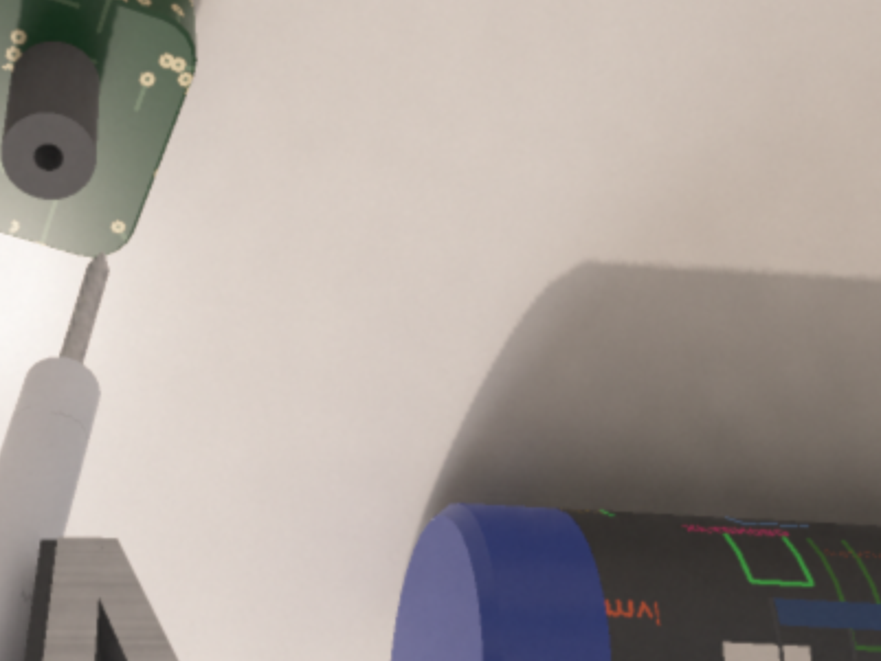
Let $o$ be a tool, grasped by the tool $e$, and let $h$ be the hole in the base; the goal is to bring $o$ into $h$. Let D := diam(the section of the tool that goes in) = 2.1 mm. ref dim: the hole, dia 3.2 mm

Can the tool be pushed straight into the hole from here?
Not yet. Tilt the tool's back end 7.4 degrees right and 4.2 degrees farther from the camera, pivoting on its tip. Shift the tool 0.60 cm left and 0.60 cm farther from the camera. Then slide it straight in.
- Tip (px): [103, 252]
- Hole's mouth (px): [48, 157]
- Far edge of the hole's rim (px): [47, 171]
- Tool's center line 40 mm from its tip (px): [22, 522]
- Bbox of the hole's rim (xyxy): [33, 143, 63, 171]
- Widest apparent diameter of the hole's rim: 30 px
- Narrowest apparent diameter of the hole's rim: 27 px
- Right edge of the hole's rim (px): [63, 158]
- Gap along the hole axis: 2.61 cm
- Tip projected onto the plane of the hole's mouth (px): [108, 110]
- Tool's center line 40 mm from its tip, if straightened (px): [91, 560]
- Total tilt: 8.5 degrees
